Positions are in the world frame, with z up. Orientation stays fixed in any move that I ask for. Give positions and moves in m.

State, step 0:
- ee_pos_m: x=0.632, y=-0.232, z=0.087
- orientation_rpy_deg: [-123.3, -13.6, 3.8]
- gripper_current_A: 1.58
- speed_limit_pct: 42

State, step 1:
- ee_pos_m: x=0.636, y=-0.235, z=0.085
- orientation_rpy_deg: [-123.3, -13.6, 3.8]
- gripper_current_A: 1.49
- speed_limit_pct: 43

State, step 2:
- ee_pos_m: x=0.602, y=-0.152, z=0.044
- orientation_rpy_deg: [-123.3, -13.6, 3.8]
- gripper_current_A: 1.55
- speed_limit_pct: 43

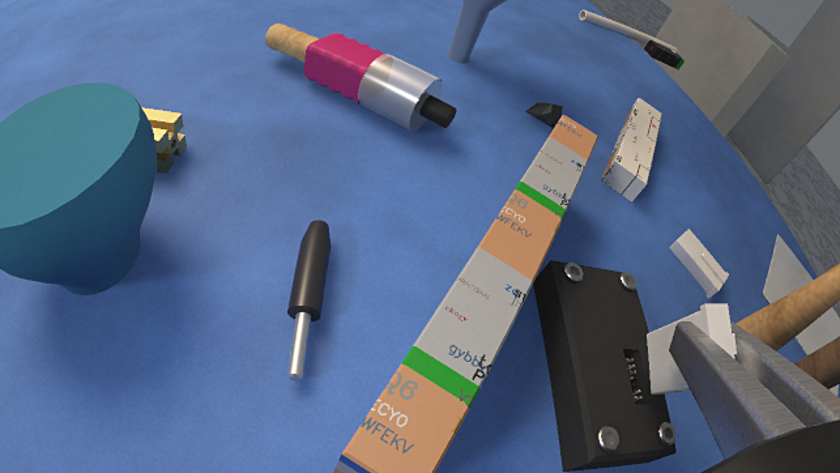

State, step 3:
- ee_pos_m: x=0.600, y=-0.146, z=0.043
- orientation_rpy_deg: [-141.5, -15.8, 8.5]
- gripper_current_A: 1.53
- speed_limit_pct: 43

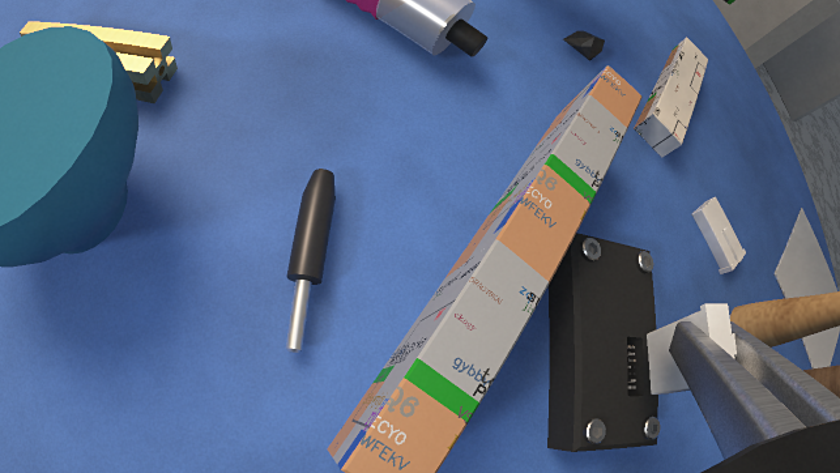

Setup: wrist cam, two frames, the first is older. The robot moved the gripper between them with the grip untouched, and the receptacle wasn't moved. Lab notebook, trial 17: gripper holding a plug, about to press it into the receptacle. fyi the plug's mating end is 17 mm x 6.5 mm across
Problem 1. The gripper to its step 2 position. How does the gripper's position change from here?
x=0.002, y=-0.006, z=0.001

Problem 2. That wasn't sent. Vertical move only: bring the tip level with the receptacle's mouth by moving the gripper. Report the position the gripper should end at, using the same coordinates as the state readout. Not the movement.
x=0.600, y=-0.146, z=0.034
